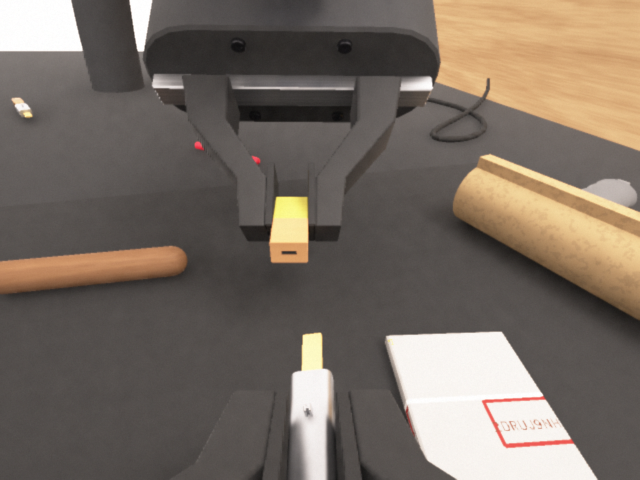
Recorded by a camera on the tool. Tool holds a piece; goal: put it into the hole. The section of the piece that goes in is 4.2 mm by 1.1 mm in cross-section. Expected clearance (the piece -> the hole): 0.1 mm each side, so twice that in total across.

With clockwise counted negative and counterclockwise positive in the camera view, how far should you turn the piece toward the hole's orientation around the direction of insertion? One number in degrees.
-10°
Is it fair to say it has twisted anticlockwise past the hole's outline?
Yes
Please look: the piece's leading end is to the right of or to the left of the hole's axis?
Right
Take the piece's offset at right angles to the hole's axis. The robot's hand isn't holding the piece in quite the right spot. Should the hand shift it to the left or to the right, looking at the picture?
It should shift it to the left.
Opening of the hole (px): [289, 252]
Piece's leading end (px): [312, 335]
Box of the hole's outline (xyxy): [281, 251, 296, 254]
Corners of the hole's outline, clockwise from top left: [281, 251], [296, 251], [296, 254], [281, 254]
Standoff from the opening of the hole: 28 mm
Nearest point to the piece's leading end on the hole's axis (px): [283, 333]
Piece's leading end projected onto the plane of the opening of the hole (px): [312, 254]
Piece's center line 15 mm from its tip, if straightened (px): [312, 397]
